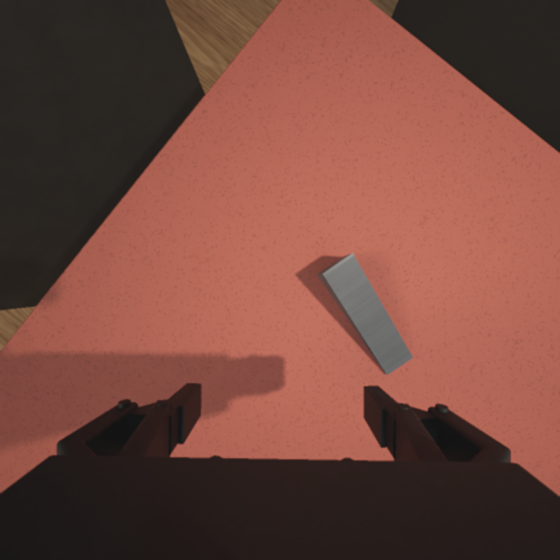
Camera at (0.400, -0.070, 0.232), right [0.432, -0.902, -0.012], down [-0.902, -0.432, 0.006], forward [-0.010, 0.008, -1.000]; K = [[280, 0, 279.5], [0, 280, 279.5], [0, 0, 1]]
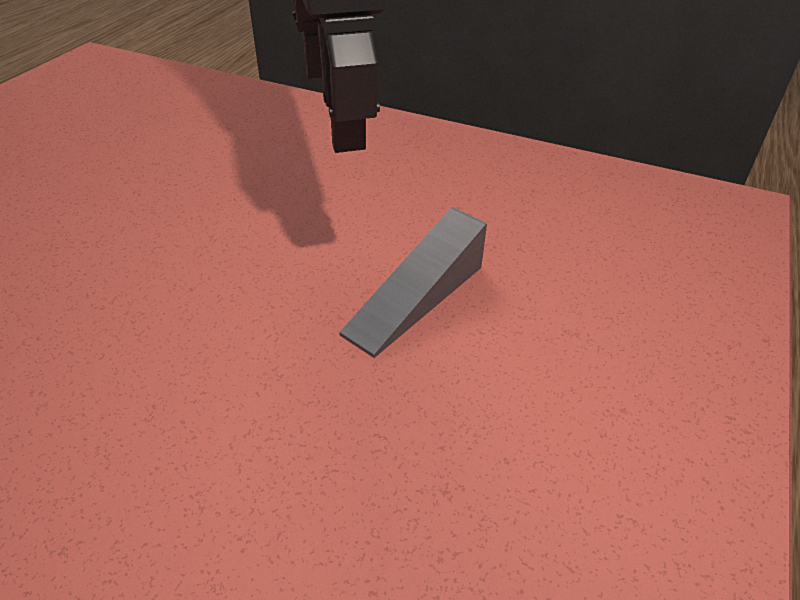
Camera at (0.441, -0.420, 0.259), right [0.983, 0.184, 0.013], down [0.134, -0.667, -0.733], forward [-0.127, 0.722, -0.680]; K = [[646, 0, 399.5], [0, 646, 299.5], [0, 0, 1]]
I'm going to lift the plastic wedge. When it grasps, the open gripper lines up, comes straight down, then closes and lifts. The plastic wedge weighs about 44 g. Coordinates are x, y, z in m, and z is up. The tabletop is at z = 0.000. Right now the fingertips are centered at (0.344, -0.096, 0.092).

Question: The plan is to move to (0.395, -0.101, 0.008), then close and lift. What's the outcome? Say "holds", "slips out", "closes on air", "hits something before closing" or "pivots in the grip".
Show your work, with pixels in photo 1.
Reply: Open fingertips: (265, 300) and (366, 301)
Their height above the table: 0.008 m
Way in: a finger hits the plastic wedge at (373, 292).
Answer: hits something before closing
